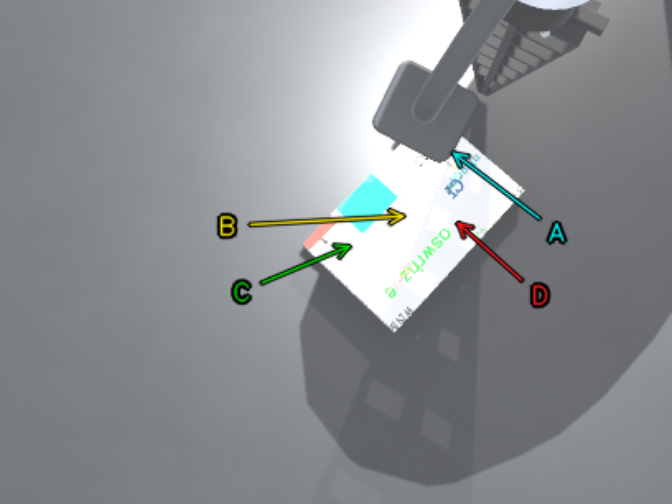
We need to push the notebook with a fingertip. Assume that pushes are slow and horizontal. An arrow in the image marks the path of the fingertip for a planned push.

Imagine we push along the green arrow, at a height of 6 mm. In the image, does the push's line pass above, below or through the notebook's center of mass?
Through it

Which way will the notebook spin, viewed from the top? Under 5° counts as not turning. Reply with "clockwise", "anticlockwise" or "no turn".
no turn
